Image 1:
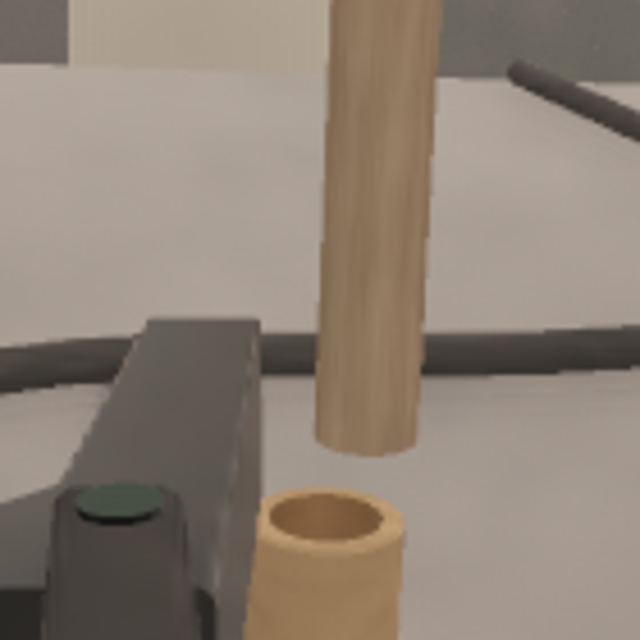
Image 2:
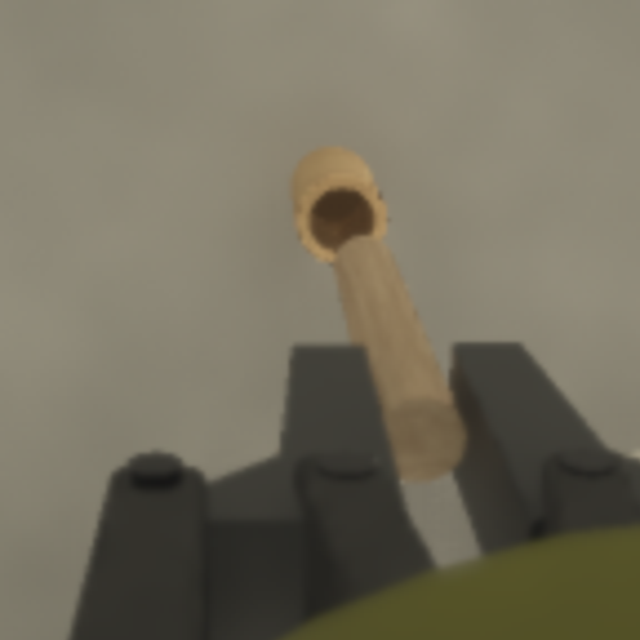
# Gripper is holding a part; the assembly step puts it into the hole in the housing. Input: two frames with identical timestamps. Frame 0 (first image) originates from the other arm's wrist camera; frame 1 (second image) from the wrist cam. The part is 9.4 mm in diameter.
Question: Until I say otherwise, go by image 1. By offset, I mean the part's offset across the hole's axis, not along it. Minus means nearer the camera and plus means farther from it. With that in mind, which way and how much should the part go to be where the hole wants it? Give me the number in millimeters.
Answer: +4.5 mm
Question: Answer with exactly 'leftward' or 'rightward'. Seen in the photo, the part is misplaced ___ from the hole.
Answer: rightward
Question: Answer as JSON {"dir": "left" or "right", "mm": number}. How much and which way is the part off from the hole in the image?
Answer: {"dir": "right", "mm": 3.3}
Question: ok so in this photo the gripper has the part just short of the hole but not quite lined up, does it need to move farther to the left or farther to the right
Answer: farther to the left
